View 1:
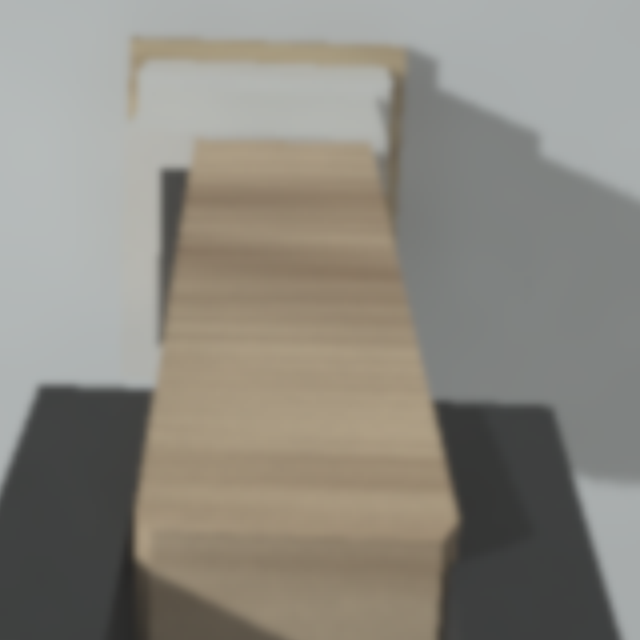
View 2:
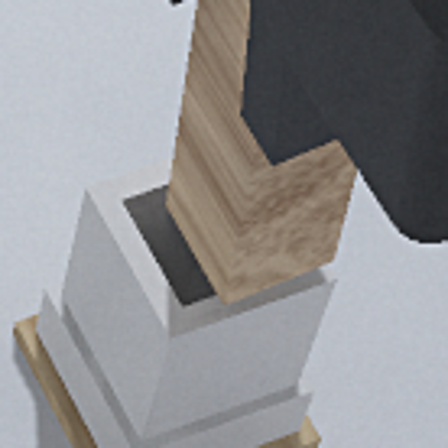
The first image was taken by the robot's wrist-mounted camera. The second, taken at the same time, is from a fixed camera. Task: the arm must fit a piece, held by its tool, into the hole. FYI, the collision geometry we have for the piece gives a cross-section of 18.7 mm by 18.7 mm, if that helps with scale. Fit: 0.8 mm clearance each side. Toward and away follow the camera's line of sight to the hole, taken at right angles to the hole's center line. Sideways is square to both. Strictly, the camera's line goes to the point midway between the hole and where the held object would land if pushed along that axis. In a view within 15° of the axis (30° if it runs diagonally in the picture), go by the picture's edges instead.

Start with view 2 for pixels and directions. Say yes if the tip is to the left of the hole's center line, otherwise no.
no
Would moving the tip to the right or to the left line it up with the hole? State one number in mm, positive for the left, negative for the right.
5.7
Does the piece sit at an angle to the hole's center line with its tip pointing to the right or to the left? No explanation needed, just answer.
right
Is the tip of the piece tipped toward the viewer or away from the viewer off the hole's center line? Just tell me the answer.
away
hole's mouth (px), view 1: (250, 261)
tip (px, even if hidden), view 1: (279, 222)
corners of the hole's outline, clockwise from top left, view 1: (160, 167), (346, 174), (337, 353), (156, 345)
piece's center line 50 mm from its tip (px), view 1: (284, 409)
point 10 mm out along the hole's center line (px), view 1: (246, 283)
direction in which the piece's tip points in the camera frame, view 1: [0.06, -0.33, 0.94]
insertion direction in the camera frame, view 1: [0.09, -0.24, 0.97]
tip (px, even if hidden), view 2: (248, 235)
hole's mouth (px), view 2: (209, 232)
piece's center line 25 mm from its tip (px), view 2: (264, 157)
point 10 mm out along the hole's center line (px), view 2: (219, 198)
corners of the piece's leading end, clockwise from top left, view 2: (173, 210), (270, 170), (325, 260), (225, 301)
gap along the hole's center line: 1.2 mm
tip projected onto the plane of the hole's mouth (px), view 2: (247, 239)
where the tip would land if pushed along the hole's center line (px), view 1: (279, 219)
